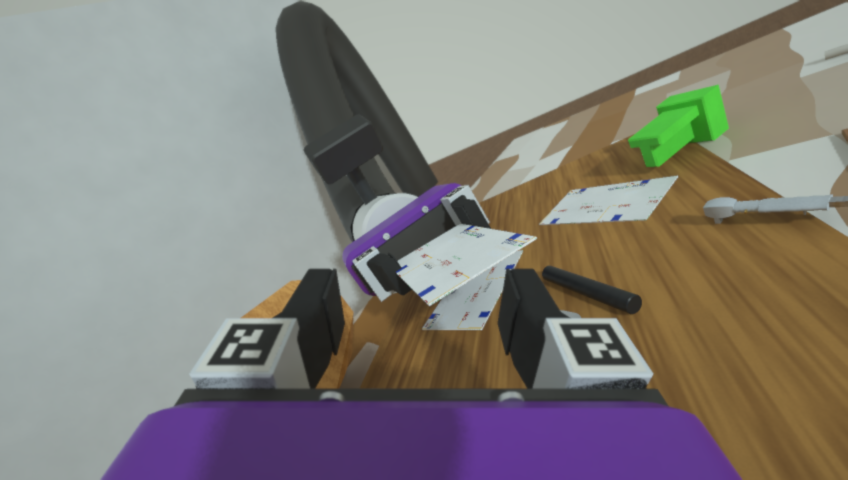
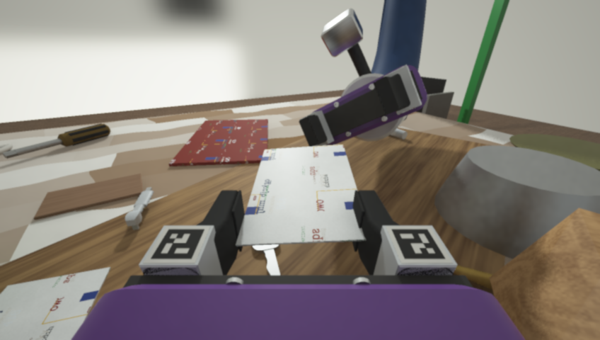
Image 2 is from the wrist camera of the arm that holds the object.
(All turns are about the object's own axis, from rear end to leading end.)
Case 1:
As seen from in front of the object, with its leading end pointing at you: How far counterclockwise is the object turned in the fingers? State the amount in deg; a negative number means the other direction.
-5
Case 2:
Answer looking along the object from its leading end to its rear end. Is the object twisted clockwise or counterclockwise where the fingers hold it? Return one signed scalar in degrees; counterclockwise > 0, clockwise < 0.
-5
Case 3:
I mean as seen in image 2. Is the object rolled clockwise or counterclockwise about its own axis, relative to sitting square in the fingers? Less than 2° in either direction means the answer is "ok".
Counterclockwise
